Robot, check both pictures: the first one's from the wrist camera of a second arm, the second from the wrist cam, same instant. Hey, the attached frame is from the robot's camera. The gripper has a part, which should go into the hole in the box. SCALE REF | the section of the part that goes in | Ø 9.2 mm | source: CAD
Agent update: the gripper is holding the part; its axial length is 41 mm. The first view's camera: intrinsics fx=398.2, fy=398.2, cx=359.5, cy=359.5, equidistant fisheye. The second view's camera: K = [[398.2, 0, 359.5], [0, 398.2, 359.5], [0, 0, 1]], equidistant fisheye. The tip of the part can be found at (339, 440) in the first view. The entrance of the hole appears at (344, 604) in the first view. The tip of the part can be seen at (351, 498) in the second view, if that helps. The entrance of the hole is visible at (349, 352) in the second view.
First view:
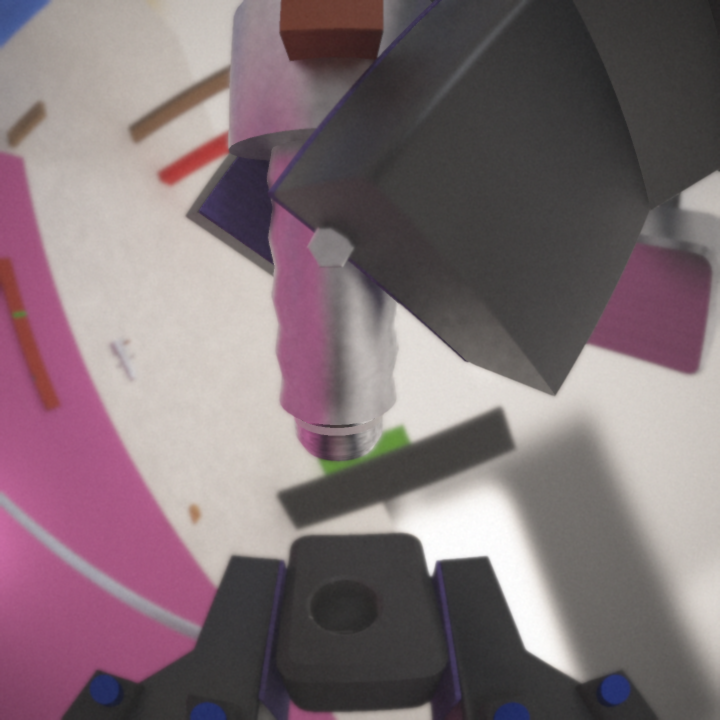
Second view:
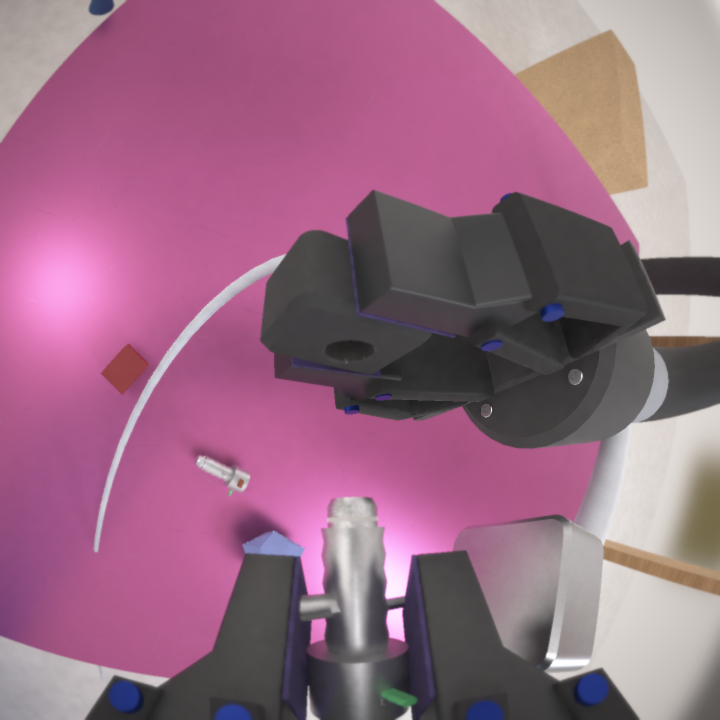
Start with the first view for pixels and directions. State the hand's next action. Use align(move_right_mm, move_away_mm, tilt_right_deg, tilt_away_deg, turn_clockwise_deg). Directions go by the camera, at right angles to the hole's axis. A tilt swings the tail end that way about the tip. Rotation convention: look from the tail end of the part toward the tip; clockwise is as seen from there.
align(-0.2, -0.1, 0, 1, 0)
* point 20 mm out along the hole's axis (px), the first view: (340, 509)
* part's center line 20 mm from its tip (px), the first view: (335, 243)
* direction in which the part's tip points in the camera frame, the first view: [0.00, 0.93, 0.36]
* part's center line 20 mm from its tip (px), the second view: (355, 605)
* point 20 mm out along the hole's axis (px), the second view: (351, 448)
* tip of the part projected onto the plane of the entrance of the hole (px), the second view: (349, 352)
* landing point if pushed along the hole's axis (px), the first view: (346, 603)
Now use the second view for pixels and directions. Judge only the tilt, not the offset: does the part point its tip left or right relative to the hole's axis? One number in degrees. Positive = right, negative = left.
-1
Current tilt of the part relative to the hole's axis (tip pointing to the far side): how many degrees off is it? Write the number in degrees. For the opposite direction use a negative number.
0
